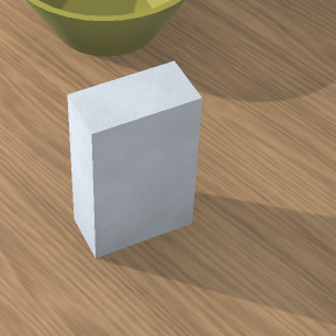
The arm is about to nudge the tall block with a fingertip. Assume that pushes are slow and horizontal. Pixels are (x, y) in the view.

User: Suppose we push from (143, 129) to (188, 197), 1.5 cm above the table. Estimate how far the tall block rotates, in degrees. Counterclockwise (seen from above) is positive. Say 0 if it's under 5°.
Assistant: -44
